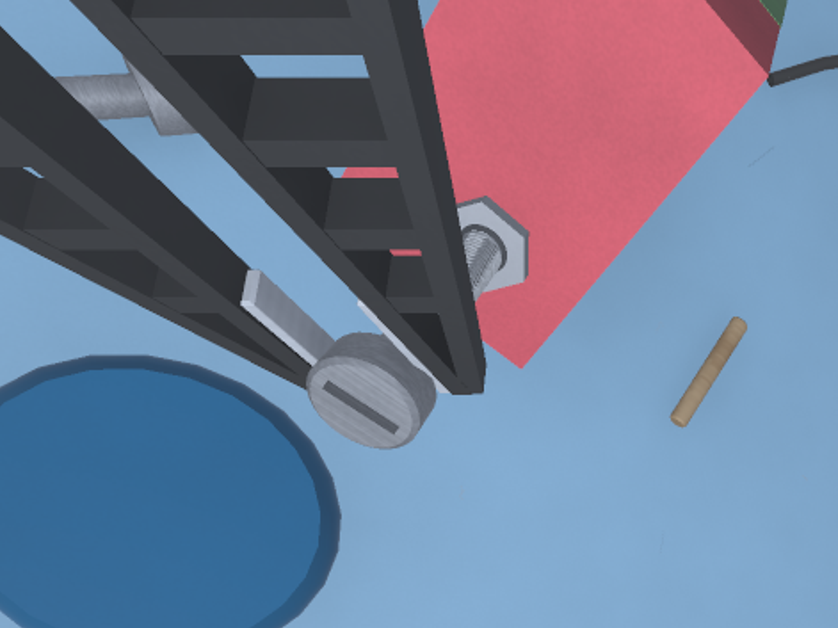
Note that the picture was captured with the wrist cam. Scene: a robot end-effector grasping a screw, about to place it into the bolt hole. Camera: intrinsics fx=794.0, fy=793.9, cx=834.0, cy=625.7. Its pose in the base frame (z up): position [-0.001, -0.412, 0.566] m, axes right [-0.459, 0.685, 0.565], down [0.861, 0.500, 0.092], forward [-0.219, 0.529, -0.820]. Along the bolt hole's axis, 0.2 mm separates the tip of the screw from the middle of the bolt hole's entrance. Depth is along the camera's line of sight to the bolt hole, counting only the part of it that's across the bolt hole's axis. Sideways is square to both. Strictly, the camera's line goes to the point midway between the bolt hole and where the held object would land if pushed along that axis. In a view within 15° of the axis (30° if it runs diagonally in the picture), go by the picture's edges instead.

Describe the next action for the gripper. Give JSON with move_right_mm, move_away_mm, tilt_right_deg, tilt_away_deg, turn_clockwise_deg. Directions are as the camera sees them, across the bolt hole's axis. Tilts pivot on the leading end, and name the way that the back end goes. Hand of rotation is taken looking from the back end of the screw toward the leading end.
{"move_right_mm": -0.1, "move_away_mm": -0.4, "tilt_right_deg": 0, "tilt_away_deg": 0, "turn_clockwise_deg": 0}

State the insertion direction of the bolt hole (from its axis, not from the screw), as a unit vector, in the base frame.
[-0.78, 0.00, -0.63]

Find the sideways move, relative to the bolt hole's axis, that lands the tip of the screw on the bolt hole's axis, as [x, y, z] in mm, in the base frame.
[-0.2, -0.1, 0.3]

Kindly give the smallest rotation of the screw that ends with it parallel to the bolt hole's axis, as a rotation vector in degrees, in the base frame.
[0, 0, 0]
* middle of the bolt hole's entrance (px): [482, 248]
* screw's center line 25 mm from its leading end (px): [436, 310]
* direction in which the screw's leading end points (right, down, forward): [0.01, -0.73, 0.68]
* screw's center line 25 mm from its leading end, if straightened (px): [437, 310]
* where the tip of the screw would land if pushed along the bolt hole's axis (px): [482, 250]
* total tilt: 0°
